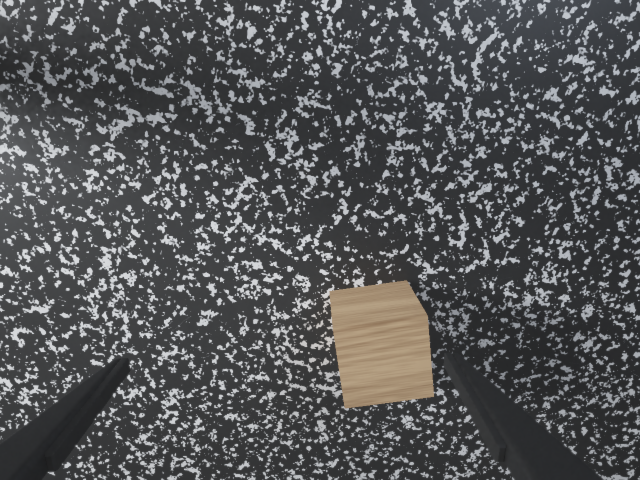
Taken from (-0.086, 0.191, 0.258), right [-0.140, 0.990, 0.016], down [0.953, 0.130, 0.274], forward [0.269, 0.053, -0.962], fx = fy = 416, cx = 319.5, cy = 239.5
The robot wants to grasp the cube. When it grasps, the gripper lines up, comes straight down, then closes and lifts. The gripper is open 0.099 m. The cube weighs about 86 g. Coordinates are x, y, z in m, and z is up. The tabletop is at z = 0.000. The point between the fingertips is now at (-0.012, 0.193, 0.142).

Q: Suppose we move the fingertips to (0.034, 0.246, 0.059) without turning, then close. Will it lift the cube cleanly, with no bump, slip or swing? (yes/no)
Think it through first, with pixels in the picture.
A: Open fingertips: (292, 363) and (473, 360)
Their height above the table: 0.059 m
Way in: clear.
Between the pads: nothing. They close 0.006 m short of it.
Answer: no
